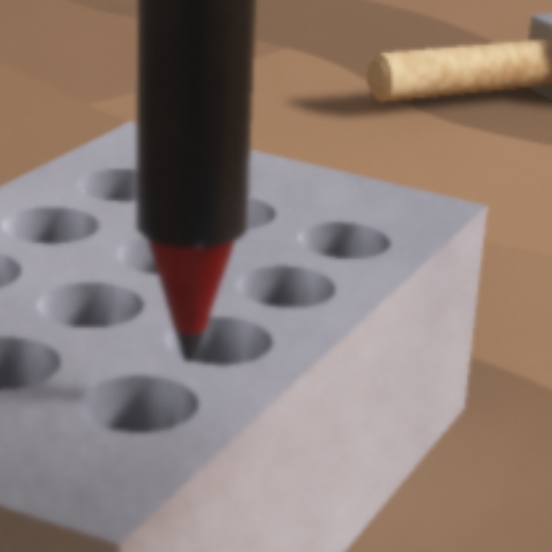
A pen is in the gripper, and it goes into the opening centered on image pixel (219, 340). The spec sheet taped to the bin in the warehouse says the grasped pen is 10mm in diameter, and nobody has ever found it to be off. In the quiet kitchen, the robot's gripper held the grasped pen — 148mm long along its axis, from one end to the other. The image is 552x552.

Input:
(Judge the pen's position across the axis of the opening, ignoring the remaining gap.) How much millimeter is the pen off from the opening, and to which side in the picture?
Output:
2.9 mm to the left

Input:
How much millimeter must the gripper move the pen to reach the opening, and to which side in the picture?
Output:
2.9 mm to the right

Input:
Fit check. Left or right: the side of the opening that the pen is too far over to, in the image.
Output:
Left

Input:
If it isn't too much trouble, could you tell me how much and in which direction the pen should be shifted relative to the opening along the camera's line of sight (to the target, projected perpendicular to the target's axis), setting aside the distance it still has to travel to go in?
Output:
13.3 mm away from the camera

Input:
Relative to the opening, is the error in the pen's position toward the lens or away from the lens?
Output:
Toward the lens

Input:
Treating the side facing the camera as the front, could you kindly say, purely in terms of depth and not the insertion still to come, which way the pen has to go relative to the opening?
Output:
Toward the back
